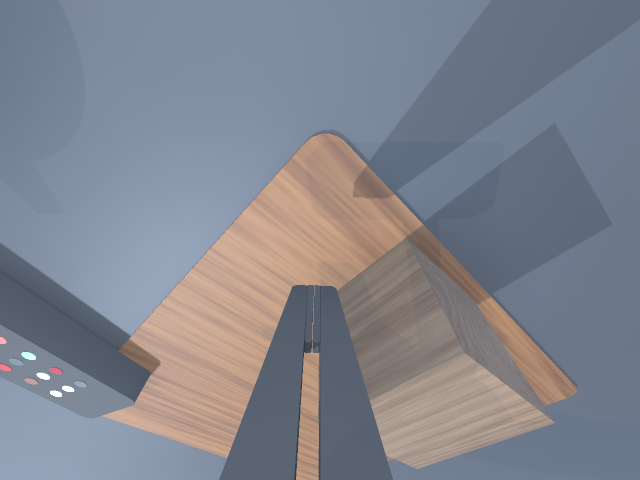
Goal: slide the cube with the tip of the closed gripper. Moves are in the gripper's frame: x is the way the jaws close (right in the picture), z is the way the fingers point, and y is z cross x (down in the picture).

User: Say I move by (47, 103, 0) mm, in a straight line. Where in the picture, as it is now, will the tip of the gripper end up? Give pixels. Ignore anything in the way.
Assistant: (388, 421)

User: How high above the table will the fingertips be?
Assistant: 33 mm

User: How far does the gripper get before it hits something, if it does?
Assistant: About 21 mm
